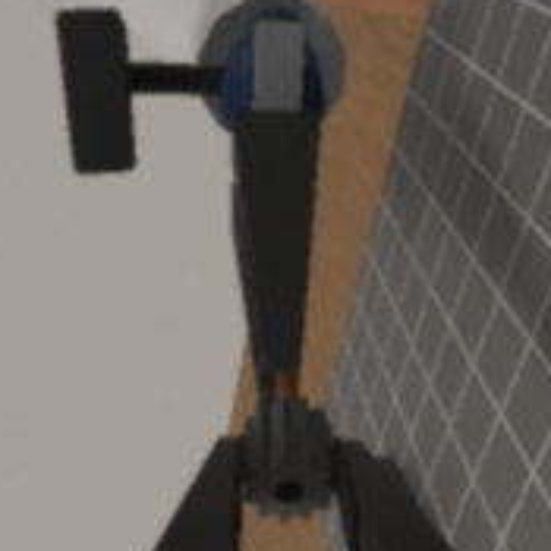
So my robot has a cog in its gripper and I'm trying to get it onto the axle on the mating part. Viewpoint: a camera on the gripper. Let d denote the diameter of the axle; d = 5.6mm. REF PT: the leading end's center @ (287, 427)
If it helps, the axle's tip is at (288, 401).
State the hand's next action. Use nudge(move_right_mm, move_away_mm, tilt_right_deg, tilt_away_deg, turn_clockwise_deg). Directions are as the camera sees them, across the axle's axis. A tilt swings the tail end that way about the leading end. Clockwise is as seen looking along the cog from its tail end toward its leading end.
nudge(0.4, -0.5, 0, 0, 0)
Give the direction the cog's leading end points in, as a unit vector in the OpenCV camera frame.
[0.02, -0.59, 0.81]
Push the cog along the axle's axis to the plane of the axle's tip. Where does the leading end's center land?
(286, 402)
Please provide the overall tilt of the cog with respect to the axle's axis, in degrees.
0.4°
